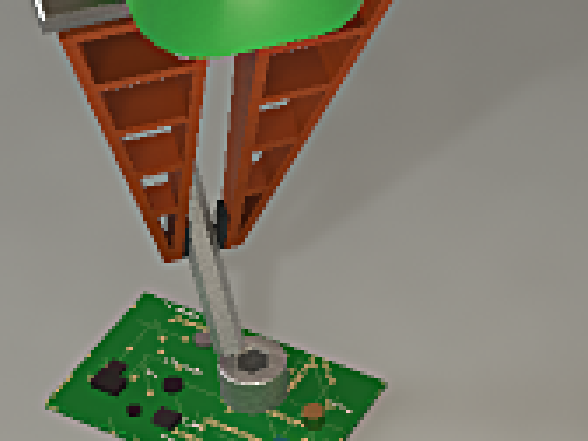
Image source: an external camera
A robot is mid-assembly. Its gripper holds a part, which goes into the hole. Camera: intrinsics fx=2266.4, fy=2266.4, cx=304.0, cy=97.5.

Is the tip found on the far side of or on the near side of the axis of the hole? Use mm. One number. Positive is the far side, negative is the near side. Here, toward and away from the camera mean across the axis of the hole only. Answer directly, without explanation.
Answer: 2
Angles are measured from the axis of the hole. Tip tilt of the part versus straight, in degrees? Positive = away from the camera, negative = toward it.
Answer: -14°
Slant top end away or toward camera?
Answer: toward
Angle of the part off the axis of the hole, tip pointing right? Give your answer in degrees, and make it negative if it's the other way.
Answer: 9
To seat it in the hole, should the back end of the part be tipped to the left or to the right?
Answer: right
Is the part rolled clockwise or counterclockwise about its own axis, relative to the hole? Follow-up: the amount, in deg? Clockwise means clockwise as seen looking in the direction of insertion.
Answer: Can't tell exactly from this view: somewhere between 31 deg clockwise and 6 deg counterclockwise. I'd look again from closer, or from another side.
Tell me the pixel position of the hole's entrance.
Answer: (252, 359)
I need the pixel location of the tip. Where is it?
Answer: (230, 348)
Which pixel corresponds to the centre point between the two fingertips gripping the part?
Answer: (200, 245)
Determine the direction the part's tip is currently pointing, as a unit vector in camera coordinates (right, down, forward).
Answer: [0.22, 0.89, 0.40]
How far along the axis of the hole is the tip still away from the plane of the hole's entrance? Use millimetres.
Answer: 2 mm
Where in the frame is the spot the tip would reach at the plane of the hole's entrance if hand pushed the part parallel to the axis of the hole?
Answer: (231, 355)
